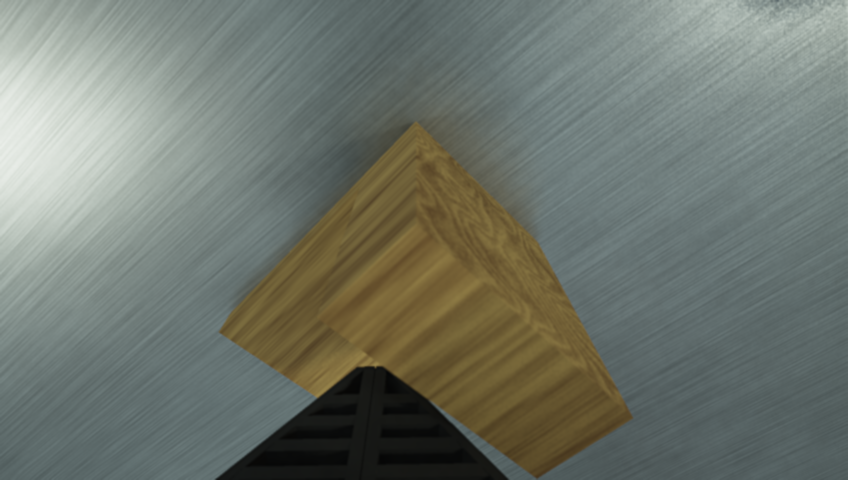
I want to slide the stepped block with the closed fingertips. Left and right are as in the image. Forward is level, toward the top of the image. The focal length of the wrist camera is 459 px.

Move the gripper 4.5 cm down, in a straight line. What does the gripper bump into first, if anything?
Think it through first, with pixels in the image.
Path of the gripper's tip: (376, 382) to (387, 282)
Height above the table: 5.0 cm to 0.5 cm
After 0.4 cm, a finger hits the stepped block at (484, 439).
Answer: The stepped block

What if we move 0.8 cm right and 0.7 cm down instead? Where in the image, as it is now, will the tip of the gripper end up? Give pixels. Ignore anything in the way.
(410, 361)

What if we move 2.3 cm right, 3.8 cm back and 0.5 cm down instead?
(465, 471)

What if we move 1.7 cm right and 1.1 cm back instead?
(448, 414)
